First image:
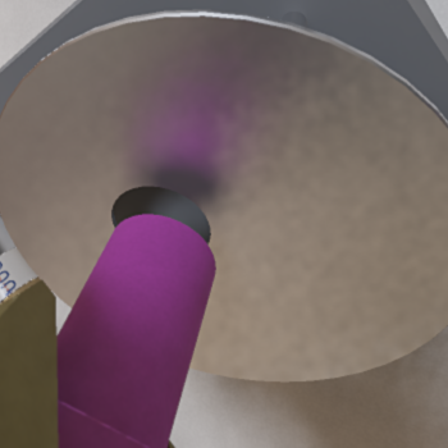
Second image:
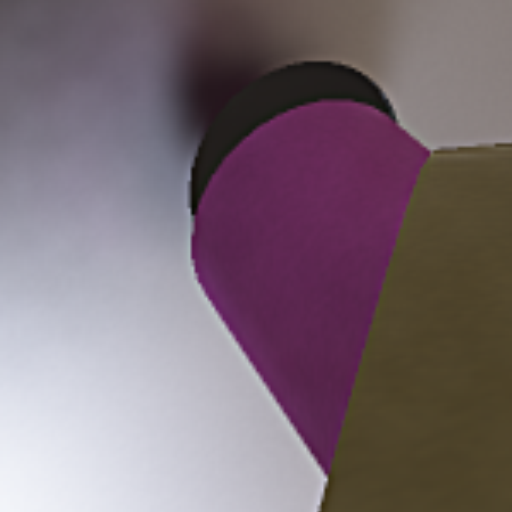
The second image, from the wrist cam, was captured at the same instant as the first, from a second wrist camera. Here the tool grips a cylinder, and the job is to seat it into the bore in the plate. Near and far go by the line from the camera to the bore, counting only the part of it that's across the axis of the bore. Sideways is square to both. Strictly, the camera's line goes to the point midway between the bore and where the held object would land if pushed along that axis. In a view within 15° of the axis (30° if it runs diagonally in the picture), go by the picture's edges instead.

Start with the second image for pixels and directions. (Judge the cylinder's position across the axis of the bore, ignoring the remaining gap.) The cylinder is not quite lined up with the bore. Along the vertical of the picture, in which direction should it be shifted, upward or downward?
Upward
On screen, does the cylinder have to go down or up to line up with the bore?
Up
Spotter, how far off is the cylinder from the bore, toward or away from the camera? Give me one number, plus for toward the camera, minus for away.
+2.1 mm
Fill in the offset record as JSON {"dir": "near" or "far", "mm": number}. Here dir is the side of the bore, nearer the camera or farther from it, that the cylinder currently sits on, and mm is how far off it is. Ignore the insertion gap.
{"dir": "near", "mm": 2.1}
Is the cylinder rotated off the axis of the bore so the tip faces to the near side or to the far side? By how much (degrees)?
3° to the near side
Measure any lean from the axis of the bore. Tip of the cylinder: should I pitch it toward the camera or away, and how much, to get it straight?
Away, 3°
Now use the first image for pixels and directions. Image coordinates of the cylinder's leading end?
(161, 258)
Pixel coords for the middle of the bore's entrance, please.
(159, 225)
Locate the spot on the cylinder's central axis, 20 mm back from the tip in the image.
(129, 335)
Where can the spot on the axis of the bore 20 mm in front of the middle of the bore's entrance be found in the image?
(134, 296)
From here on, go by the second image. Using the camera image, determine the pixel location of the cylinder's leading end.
(311, 213)
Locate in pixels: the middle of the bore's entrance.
(300, 169)
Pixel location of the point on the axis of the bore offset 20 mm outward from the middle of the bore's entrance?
(389, 247)
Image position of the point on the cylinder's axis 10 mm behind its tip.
(357, 265)
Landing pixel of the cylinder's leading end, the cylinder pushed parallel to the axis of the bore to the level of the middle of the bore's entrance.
(271, 175)
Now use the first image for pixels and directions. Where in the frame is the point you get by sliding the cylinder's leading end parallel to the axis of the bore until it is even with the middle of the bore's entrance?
(172, 224)
